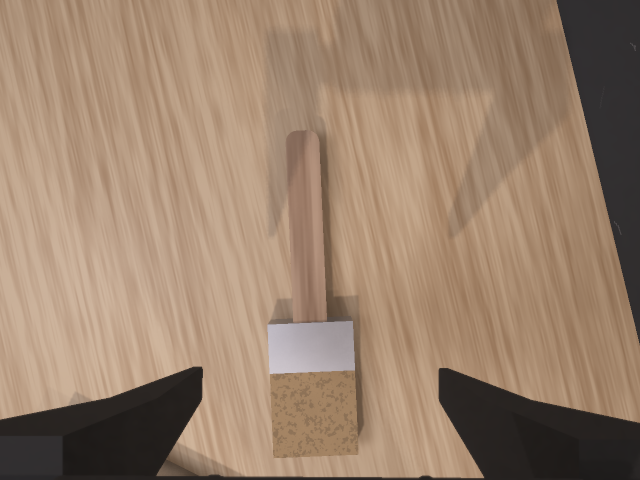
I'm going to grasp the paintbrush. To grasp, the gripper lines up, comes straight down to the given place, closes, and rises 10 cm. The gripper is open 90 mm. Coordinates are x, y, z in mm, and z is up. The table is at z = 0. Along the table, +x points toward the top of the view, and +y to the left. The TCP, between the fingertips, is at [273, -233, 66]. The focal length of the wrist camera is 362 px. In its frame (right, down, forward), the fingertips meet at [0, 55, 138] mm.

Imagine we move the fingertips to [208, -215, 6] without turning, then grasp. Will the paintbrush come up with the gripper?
No

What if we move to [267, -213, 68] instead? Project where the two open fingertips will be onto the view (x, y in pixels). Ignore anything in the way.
[146, 400] and [385, 402]

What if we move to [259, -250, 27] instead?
[263, 380] and [446, 381]

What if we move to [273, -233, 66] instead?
[201, 382] and [437, 383]

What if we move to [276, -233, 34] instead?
[224, 351] and [416, 352]

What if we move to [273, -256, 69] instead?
[261, 385] and [502, 387]

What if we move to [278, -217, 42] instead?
[183, 350] and [384, 352]
